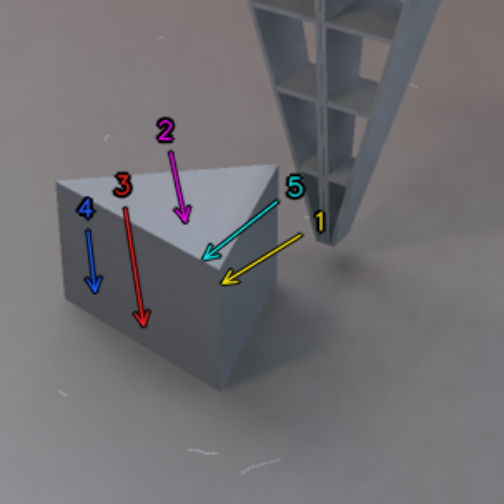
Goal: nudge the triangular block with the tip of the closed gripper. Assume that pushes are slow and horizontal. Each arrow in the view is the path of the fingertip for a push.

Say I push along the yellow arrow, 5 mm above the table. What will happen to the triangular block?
It slides, and turns clockwise by about 10° (seen from above).
